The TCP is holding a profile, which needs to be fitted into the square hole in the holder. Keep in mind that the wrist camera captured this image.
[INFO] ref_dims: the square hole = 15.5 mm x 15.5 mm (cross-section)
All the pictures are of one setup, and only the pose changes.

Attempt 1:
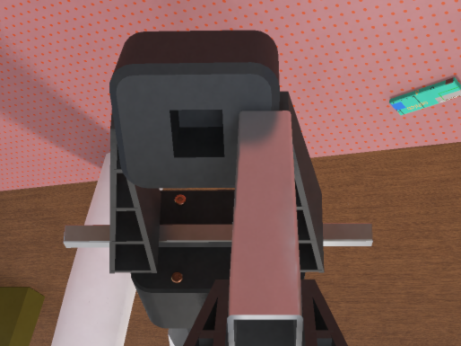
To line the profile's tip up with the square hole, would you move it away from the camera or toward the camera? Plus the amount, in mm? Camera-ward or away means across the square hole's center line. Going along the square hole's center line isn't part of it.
Away, 2.3 mm

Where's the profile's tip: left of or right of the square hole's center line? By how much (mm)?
Right, 20.0 mm

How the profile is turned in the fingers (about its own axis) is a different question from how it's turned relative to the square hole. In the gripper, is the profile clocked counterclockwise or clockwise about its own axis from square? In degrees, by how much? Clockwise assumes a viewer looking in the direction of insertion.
0.0°

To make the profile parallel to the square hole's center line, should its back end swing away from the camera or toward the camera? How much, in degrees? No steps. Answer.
0.0°
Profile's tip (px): (264, 134)
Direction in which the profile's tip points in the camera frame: [0.02, -0.66, 0.75]

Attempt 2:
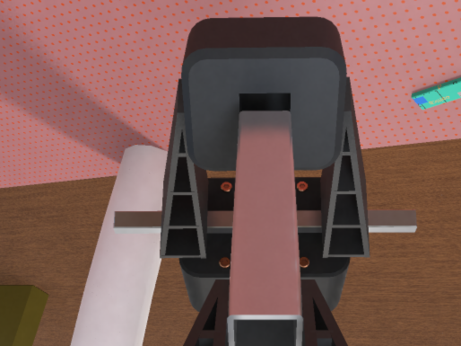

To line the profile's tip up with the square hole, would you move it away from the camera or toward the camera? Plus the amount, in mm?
0.0 mm

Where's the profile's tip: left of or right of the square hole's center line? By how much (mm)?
0.0 mm

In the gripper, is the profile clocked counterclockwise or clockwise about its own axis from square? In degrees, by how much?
0.0°

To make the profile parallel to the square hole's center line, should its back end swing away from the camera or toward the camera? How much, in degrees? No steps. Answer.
0.0°
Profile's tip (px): (264, 134)
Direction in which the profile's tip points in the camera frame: [0.02, -0.66, 0.75]

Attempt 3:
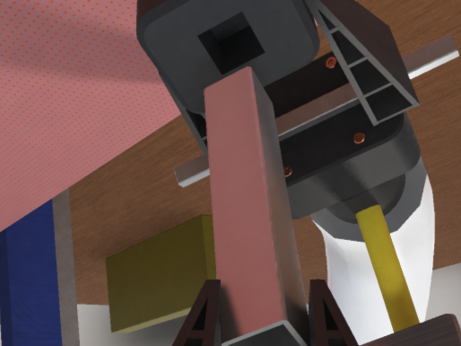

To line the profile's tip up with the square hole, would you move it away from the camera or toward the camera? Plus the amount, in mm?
0.0 mm

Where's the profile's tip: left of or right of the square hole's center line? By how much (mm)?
Right, 0.1 mm

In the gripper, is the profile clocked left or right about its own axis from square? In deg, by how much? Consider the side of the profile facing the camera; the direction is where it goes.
Left, 26.6°

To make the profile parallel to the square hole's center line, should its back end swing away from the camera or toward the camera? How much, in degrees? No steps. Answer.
Toward, 0.1°
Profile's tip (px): (238, 97)
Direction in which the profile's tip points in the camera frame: [-0.07, -0.77, 0.63]

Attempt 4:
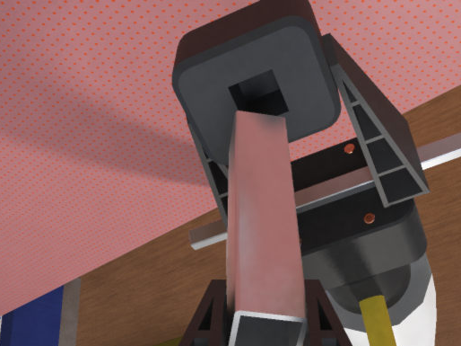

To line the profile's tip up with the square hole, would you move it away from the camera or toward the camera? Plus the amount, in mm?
Away, 1.6 mm

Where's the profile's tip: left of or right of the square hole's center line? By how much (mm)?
Left, 0.8 mm

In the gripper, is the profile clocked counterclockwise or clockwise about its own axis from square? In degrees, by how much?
Clockwise, 10.0°

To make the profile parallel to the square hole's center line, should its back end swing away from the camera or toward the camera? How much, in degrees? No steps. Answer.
Away, 0.3°
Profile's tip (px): (256, 137)
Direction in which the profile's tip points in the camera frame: [-0.01, -0.65, 0.76]

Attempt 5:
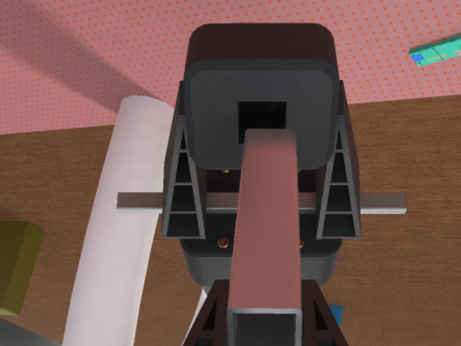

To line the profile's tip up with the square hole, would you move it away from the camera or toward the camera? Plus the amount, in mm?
Away, 3.5 mm

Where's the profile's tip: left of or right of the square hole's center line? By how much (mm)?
Right, 2.6 mm

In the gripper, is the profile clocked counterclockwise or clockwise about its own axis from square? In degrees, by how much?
Clockwise, 0.1°

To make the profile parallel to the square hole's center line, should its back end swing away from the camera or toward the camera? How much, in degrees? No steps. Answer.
Away, 9.6°
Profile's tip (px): (270, 152)
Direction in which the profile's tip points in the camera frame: [0.04, -0.60, 0.80]

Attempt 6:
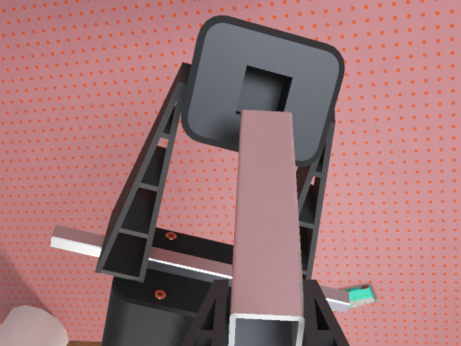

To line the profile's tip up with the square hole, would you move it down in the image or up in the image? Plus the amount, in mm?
Up, 9.8 mm

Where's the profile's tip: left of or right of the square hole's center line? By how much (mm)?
Left, 2.3 mm

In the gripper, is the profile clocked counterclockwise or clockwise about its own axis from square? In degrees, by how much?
Clockwise, 3.9°

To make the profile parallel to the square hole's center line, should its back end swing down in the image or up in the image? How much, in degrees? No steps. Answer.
Up, 22.0°
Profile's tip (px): (265, 134)
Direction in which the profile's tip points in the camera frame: [0.02, -0.66, 0.75]

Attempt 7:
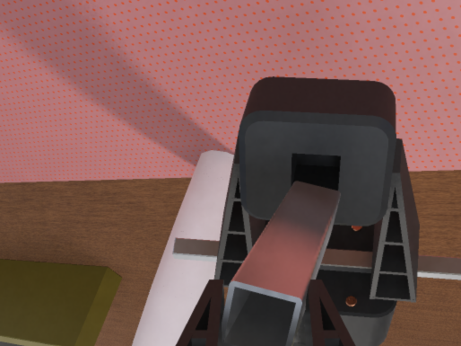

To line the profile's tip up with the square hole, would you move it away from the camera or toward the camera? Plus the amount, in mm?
Toward, 3.2 mm

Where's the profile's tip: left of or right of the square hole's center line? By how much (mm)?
Right, 0.6 mm

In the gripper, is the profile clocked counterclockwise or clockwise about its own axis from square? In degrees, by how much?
Clockwise, 11.8°

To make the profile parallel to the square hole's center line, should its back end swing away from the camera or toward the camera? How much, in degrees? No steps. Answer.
Away, 18.0°
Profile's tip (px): (312, 209)
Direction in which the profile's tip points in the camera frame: [0.20, -0.39, 0.90]

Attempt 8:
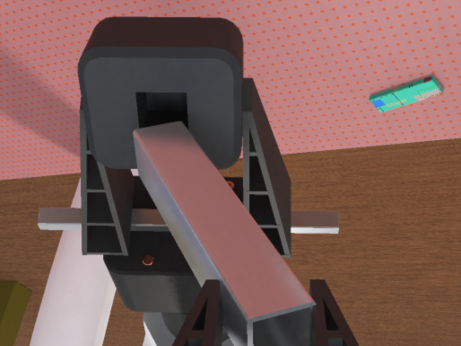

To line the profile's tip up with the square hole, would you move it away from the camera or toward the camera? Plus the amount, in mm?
Toward, 1.2 mm

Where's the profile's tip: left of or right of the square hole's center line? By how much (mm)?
Right, 1.4 mm

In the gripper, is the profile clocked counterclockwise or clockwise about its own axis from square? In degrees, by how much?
Counterclockwise, 0.2°

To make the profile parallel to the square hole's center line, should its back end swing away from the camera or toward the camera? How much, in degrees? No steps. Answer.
Away, 7.8°
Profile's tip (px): (160, 149)
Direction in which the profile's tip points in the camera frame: [-0.36, -0.60, 0.72]
